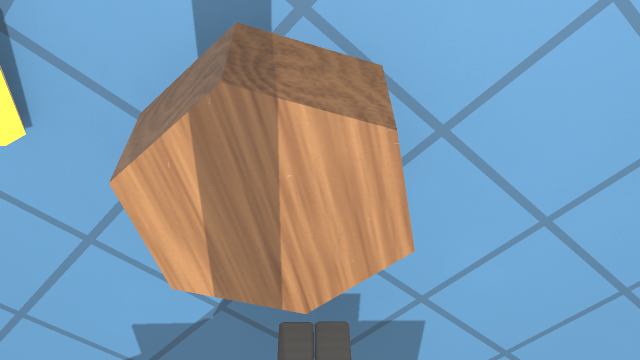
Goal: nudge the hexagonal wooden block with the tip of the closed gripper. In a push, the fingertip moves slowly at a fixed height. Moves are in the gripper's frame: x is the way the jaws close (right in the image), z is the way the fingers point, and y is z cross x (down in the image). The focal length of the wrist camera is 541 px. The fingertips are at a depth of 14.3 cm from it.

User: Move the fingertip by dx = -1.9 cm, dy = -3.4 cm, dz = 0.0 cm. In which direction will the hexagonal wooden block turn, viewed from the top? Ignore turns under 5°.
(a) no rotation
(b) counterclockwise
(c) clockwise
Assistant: c
